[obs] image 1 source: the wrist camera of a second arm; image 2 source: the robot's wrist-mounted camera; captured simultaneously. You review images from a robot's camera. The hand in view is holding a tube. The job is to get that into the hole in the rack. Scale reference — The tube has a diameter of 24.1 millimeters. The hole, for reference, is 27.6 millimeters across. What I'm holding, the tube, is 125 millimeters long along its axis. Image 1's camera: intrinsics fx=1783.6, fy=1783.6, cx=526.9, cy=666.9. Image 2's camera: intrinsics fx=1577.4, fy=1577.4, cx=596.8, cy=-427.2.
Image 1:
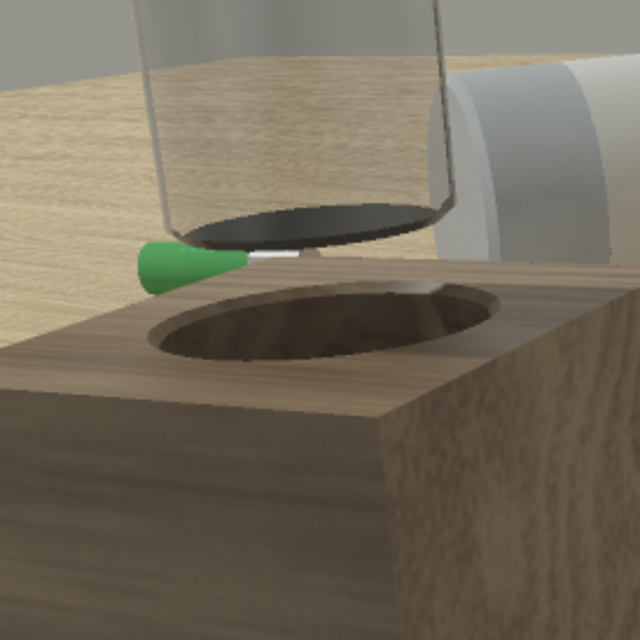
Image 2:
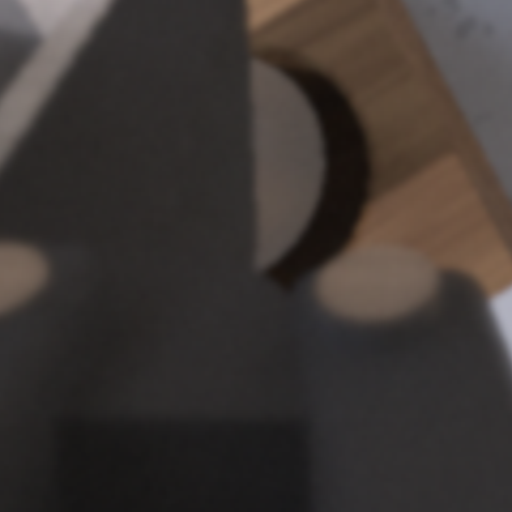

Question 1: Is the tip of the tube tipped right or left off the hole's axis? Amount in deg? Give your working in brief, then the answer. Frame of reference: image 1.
Tip at (312, 226)
10 mm back along its center line: (298, 100)
If it were straight, that would be at (298, 100)
The difference has a component of 0.0 px right
At about 12.47 px/mm, that's 0.0 / 12.47 = 0.0 mm
Its back end leans asin(0.0 / 10) = 0° that way
So: 0°
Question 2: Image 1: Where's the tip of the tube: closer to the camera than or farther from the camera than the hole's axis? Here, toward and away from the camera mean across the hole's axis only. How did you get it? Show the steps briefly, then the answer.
Tip at (312, 226), hole at (325, 317)
Gap along the axis ≈ 7.1 mm
Pushed straight in, it lands at (323, 311)
Its miss has a component of 6.1 px farther from the camera
Scale that way ≈ 2.44 px/mm
Offset = 6.1 / 2.44 = 2.5 mm
So: farther
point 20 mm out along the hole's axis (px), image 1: (295, 65)
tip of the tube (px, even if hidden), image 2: (216, 167)
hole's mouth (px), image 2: (250, 176)
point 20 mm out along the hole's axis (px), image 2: (210, 175)
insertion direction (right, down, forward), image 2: [0.00, 0.36, 0.93]
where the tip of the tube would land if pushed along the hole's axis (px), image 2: (230, 168)
